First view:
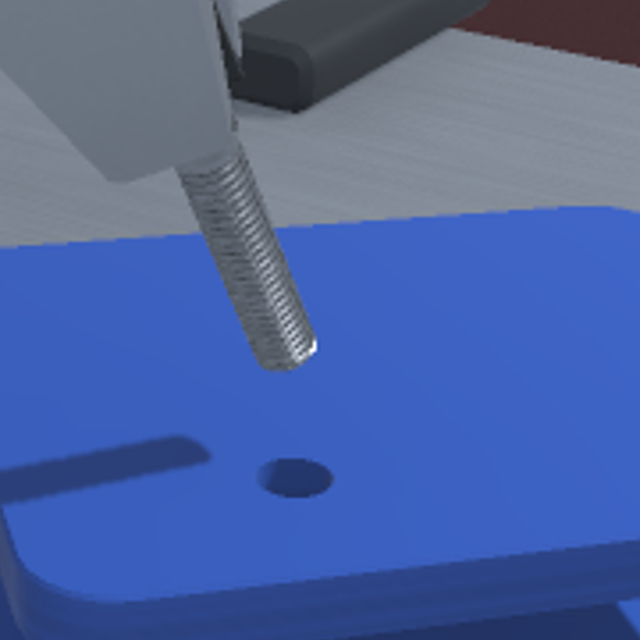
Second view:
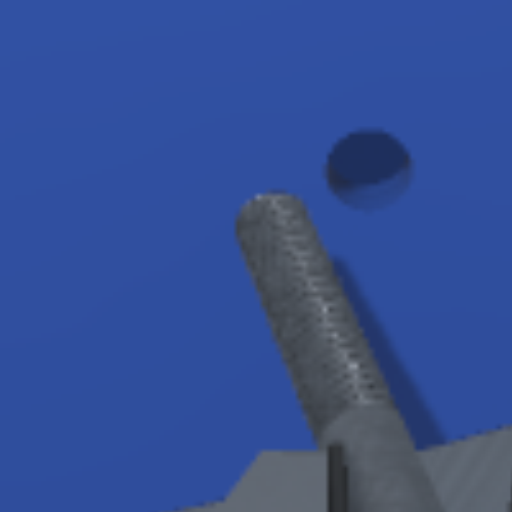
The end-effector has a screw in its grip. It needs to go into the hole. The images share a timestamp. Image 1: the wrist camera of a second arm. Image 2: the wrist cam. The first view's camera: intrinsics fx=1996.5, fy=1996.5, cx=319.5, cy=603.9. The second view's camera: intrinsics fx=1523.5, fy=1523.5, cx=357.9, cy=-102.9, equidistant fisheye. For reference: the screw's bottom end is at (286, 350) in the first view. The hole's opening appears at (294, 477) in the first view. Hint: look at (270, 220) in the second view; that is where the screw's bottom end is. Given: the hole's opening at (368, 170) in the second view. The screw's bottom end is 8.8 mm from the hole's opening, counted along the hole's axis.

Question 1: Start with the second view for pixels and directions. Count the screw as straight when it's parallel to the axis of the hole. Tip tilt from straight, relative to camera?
19.2° toward the camera.
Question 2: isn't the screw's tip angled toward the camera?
yes
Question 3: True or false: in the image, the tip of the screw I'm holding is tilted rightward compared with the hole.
False
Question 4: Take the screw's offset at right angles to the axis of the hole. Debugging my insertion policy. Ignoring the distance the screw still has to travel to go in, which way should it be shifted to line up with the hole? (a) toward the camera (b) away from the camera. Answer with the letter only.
a
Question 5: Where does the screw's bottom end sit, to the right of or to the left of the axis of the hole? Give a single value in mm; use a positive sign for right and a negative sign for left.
-7.7
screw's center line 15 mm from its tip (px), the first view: (236, 227)
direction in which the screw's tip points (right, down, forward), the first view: [0.27, 0.61, 0.75]
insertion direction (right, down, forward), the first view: [-0.05, 0.83, 0.55]
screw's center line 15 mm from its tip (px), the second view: (325, 351)
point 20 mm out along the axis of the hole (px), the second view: (375, 260)
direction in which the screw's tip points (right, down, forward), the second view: [-0.30, -0.44, 0.85]
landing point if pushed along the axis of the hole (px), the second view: (274, 183)
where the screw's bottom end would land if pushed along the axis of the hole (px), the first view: (282, 435)
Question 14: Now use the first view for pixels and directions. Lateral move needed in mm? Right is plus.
1.3 mm
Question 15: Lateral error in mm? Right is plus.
-1.3 mm
